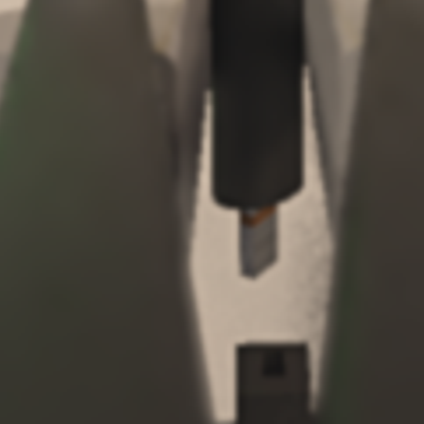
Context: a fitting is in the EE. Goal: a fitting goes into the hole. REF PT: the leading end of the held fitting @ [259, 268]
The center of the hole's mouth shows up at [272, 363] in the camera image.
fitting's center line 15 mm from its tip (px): [258, 125]
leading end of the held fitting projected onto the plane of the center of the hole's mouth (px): [261, 363]
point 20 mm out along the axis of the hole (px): [269, 172]

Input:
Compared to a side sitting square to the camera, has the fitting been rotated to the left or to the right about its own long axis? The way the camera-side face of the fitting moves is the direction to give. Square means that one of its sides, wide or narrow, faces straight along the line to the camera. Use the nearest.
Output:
left

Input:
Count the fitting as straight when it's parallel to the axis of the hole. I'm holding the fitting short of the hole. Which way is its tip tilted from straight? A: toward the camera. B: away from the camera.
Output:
B
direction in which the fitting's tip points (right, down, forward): [0.00, 0.98, 0.20]

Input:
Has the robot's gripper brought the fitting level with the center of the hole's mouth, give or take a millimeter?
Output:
no

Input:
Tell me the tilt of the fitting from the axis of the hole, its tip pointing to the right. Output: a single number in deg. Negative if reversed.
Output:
0
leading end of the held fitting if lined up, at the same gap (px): [271, 268]

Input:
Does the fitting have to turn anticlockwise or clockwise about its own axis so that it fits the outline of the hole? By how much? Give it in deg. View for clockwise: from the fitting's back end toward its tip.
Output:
Hard to tell from this view: probably between 6° anticlockwise and 39° anticlockwise. I'd look again from closer, or from another side.
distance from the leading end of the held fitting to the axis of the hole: 1.2 mm
